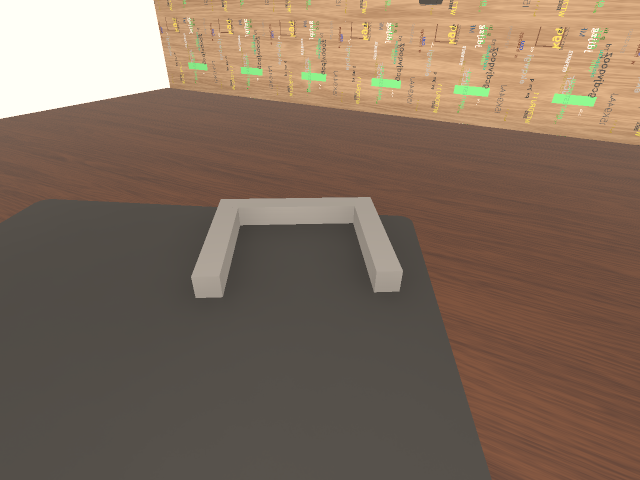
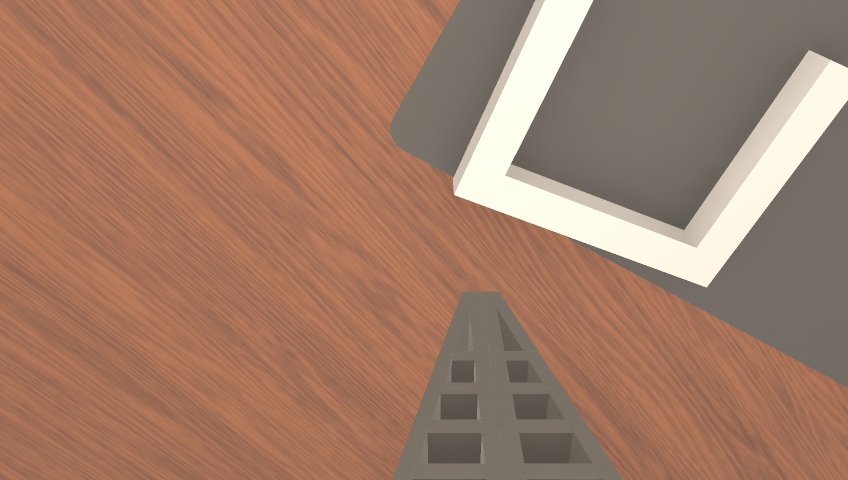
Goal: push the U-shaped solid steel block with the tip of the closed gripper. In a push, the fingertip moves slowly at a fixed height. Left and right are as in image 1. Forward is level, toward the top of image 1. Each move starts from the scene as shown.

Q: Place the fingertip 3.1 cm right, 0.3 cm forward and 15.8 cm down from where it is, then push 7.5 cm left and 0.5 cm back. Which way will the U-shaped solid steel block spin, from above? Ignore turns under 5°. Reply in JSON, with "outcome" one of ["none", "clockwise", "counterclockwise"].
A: {"outcome": "none"}

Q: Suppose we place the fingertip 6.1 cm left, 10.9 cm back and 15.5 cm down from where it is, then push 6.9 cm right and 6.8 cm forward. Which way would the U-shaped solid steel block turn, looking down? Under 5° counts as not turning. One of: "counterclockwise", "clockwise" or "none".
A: counterclockwise

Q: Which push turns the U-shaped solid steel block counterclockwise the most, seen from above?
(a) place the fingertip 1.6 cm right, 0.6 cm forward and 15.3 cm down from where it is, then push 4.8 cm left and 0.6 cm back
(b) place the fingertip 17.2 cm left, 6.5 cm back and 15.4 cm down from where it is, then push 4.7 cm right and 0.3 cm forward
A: (b)
